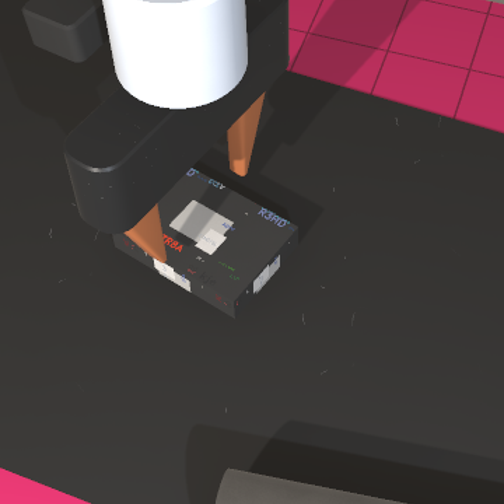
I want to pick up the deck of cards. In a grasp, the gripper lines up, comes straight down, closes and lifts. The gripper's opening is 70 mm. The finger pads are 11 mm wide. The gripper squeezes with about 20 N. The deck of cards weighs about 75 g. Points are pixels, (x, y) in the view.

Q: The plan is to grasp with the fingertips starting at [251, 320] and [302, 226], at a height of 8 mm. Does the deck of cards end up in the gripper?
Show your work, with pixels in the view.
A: Way in: clear.
The fingers overlap it by 10 mm from their tips.
They meet a corner or a slope.
That's too steep for friction to hold.
Answer: No.
